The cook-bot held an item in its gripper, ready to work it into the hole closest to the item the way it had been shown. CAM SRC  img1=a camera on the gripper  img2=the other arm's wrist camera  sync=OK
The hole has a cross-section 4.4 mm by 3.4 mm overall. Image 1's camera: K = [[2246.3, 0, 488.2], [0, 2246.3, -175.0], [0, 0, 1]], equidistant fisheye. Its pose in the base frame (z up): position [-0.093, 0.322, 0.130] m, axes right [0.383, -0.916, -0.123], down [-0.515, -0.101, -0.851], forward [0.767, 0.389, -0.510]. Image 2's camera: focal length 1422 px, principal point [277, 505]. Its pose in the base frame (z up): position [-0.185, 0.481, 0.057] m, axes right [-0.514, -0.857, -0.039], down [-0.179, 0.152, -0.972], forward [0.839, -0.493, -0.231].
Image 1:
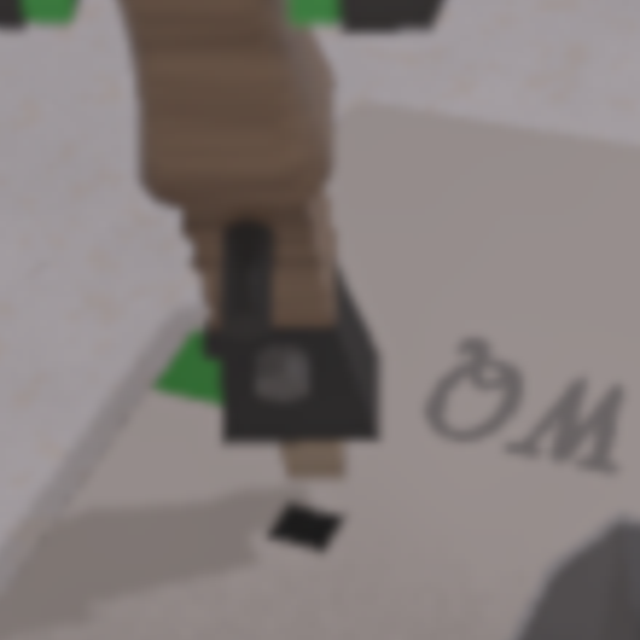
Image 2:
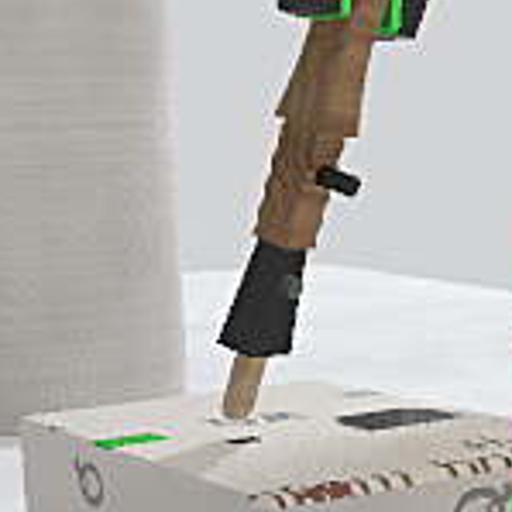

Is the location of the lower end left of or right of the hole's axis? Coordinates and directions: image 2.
Left
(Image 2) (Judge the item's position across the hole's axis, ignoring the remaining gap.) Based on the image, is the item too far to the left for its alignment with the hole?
Yes
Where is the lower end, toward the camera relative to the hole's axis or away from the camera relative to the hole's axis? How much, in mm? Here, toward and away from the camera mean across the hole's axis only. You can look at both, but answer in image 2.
Away, 2.6 mm
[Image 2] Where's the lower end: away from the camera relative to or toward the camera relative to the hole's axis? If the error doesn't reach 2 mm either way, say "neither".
Away
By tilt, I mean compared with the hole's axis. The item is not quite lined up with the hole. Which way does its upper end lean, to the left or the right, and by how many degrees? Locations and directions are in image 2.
To the right, 18°
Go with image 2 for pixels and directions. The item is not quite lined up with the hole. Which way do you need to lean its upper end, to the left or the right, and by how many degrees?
To the left, 18°
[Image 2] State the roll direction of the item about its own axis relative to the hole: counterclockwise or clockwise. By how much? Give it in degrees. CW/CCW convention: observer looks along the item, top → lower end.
Unclear from this view: probably between 3° clockwise and 27° counterclockwise. A closer look or another angle would help.
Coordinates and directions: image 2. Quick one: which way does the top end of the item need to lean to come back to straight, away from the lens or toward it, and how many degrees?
Away from the lens, 8°
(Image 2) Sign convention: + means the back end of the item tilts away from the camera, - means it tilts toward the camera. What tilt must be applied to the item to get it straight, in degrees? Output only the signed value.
+8
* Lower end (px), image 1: [319, 468]
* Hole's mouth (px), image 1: [306, 527]
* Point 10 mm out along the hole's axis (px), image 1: [278, 424]
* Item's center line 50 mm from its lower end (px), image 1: [216, 36]
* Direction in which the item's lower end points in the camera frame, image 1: [0.03, 0.65, 0.76]
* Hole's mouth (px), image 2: [244, 440]
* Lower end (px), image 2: [234, 417]
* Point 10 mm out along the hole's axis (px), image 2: [241, 370]
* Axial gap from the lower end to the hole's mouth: 2.9 mm
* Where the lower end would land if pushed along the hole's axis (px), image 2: [235, 437]
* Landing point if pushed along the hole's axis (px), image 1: [326, 496]
